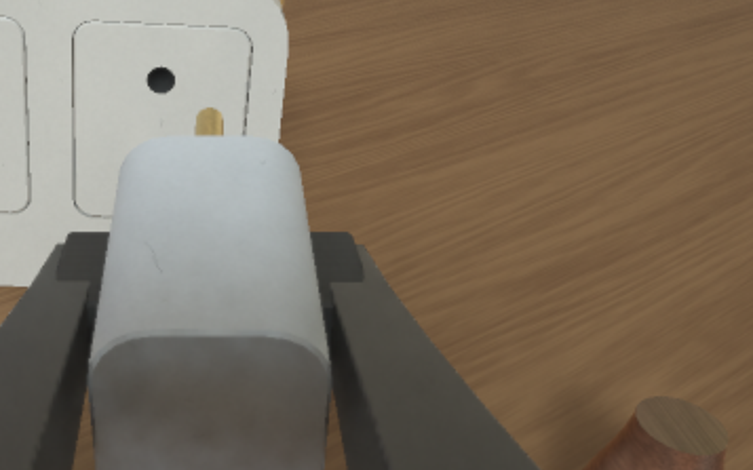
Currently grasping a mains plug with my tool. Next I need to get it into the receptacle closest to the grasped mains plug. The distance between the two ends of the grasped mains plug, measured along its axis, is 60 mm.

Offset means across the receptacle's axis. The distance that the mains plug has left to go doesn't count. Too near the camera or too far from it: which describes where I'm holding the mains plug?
Too near the camera.
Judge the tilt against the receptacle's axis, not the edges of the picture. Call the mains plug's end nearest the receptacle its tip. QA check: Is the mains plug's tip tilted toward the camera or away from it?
The tip is tilted 4.1° toward the camera.
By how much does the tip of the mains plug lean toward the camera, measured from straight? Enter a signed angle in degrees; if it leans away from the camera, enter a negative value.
4.1°
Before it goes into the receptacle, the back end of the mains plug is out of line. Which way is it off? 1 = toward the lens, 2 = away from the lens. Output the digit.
2
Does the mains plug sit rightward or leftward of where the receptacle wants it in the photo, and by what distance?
Rightward, 9.0 mm
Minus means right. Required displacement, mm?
9.0 mm
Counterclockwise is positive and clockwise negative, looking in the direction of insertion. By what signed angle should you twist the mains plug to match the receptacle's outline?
-3.4°
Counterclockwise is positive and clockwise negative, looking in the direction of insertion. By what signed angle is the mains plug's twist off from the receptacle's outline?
+3.4°
